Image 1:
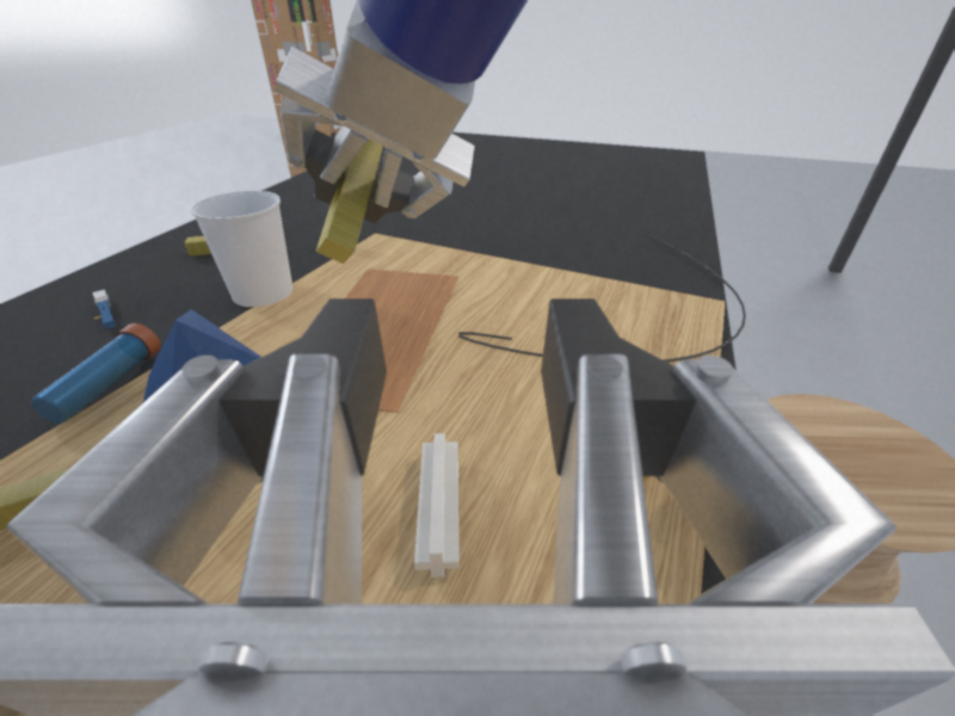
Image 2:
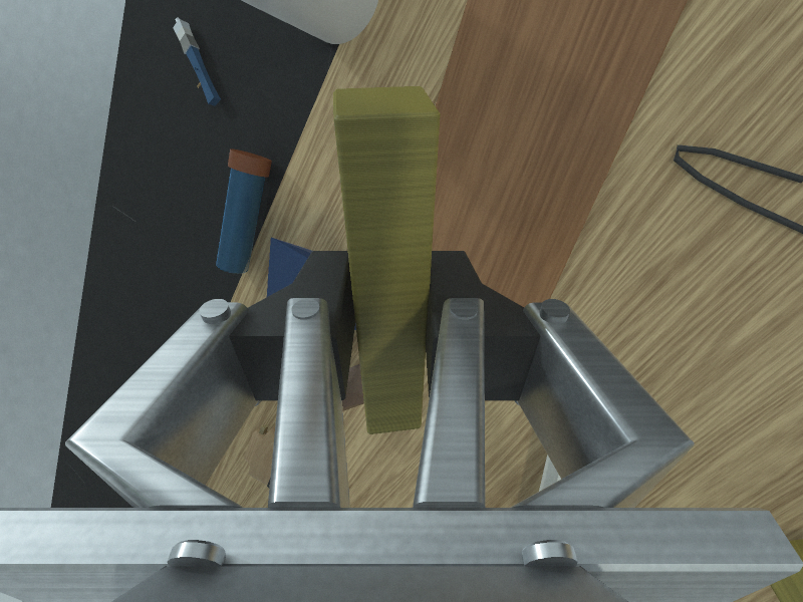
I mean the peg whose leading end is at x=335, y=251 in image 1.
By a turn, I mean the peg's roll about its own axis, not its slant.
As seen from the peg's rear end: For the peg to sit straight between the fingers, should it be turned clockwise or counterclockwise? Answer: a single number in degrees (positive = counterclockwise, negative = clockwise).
-8
